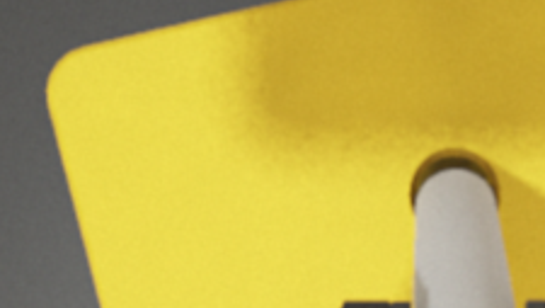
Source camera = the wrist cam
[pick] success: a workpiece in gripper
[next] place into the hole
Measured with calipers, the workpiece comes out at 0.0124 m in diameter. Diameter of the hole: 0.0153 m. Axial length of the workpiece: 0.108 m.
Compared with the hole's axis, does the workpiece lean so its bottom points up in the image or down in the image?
up
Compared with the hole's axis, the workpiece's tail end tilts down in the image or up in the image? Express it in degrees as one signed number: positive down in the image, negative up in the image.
18
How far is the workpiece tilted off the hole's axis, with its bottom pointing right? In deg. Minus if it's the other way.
-2
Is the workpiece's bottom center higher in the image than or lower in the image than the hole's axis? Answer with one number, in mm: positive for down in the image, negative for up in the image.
0
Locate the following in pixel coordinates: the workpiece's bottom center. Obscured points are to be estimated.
(454, 192)
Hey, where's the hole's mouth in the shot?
(454, 194)
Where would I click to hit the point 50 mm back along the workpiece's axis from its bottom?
(462, 289)
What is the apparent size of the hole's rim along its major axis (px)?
93 px
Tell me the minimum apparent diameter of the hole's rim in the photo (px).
91 px
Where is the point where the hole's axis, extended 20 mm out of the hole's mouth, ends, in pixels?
(453, 185)
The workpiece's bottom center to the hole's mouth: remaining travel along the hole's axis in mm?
Hard to tell from nearly end-on: roughly 1 to 23 mm. A side view would help.
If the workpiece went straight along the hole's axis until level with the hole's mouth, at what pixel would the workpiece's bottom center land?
(454, 194)
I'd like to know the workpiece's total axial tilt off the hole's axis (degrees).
18°
